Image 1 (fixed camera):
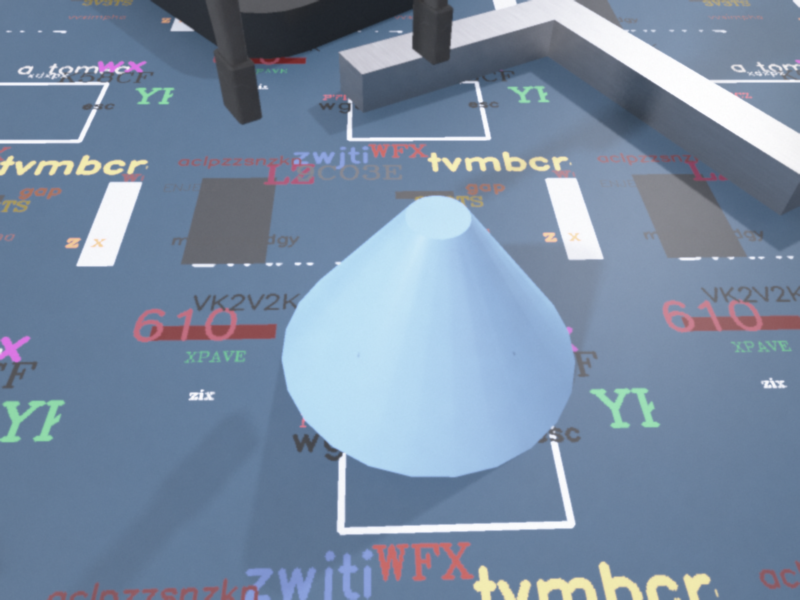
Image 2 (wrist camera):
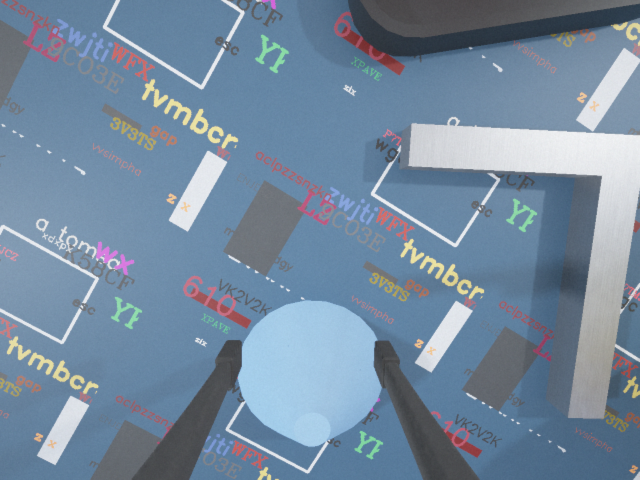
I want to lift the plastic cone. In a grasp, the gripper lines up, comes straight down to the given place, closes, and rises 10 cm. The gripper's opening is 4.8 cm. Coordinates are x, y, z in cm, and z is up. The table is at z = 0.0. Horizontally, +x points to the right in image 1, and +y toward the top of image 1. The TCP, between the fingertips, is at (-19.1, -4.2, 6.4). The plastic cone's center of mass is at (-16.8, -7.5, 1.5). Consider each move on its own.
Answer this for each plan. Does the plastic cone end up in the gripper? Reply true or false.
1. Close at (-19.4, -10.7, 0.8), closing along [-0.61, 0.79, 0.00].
false
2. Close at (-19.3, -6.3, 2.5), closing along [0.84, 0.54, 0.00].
false
